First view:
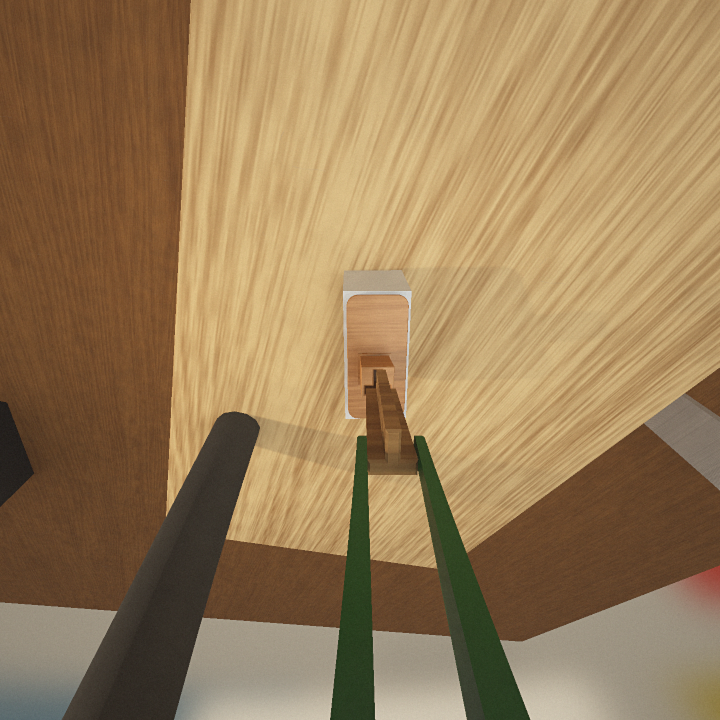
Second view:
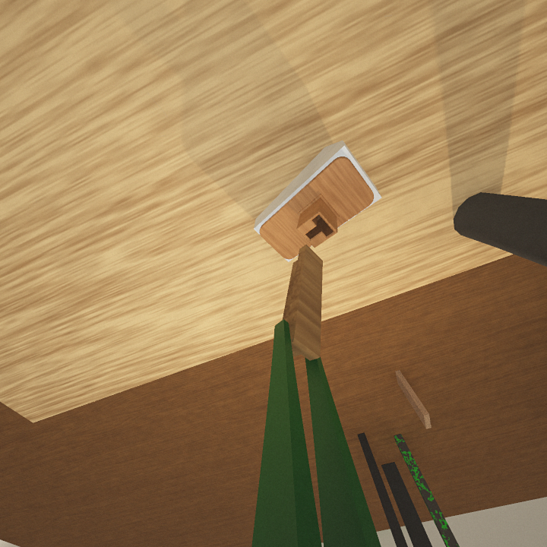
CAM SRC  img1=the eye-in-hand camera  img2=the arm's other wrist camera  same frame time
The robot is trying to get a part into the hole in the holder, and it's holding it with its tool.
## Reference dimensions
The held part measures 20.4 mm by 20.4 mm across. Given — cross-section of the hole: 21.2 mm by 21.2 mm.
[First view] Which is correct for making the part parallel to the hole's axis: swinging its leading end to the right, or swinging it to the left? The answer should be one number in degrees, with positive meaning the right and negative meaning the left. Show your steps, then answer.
Leading end at (380, 383)
50 mm back along its center line: (386, 415)
If it were straight, that would be at (390, 417)
The difference has a component of 3.4 px to the left
At about 1.96 px/mm, that's 3.4 / 1.96 = 1.7 mm
Its back end leans asin(1.7 / 50) = 2° that way, so its leading end points to the right
So: -2

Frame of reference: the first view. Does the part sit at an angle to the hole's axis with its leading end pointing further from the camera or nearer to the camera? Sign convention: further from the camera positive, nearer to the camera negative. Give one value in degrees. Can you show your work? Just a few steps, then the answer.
Leading end at (380, 383)
50 mm back along its center line: (386, 415)
If it were straight, that would be at (390, 417)
The difference has a component of 3.4 px nearer to the camera
At about 1.77 px/mm, that's 3.4 / 1.77 = 1.9 mm
Its back end leans asin(1.9 / 50) = 2° that way, so its leading end points further from the camera
So: 2

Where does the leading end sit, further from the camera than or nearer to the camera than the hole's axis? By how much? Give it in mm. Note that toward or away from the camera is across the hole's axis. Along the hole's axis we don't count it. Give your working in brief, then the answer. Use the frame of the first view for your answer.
The first view: leading end at (380, 383), hole at (377, 382)
The second view: leading end at (304, 258), hole at (316, 230)
Let g be the gap along the axis, d the offset away from the first view's camera, and s the offset to the right in the first view
s ≈ 1.9 mm
In the first view it looks 1.2 mm out along the axis: 0.36 g + 0.93 d - 0.01 s = 1.2
In the second view it looks 22.5 mm out along the axis: 0.46 g - 0.76 d - 0.47 s = 22.5
Solving: g = 32.3 mm, d = -11.2 mm
So: Nearer, 11.2 mm

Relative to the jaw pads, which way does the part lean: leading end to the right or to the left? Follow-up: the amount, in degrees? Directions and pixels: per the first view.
Right, 1 degree
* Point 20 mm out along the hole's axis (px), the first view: (380, 392)
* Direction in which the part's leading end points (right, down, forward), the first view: [0.01, -0.24, 0.97]
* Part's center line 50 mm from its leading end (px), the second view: (299, 304)
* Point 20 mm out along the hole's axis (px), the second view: (315, 241)
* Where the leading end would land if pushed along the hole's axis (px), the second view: (307, 238)
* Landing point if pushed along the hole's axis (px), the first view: (376, 369)
